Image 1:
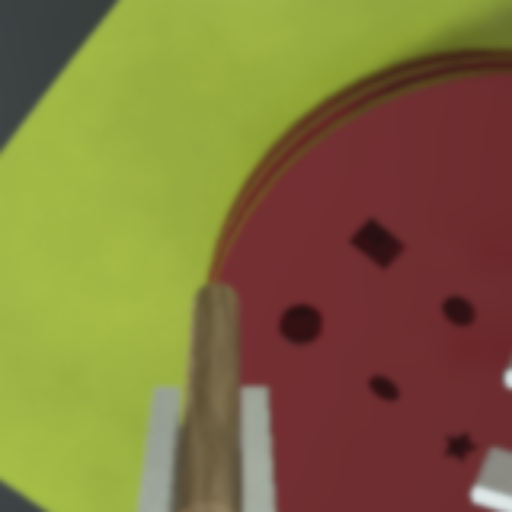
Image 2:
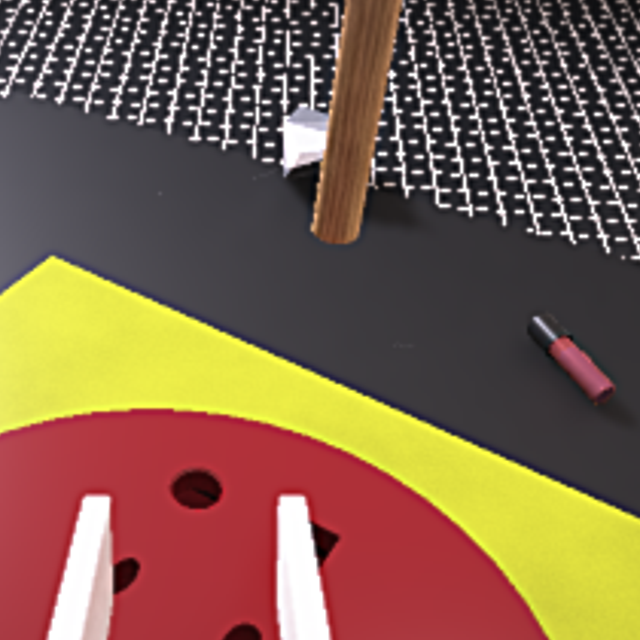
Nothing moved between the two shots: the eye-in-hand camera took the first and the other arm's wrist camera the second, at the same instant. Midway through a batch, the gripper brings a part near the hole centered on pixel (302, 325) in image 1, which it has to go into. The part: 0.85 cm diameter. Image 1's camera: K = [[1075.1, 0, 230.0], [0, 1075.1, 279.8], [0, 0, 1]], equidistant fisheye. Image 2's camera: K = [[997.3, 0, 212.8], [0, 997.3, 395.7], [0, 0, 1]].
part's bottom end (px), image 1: [215, 304]
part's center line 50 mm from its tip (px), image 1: [210, 447]
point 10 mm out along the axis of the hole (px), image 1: [304, 343]
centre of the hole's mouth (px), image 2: [197, 488]
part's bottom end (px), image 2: [335, 230]
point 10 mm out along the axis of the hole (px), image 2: [199, 454]
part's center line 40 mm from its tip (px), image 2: [370, 19]
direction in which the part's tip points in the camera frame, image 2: [-0.05, 0.71, 0.70]
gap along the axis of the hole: 48.5 mm
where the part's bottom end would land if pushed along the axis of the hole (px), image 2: [305, 415]
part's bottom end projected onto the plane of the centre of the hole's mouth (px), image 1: [220, 218]

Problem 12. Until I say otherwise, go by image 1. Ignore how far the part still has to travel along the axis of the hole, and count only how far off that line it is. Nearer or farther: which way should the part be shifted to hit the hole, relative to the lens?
Farther

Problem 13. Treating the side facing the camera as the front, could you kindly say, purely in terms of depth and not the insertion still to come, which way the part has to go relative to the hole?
Toward the back

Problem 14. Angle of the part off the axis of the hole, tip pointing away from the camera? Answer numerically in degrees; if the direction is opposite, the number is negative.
0
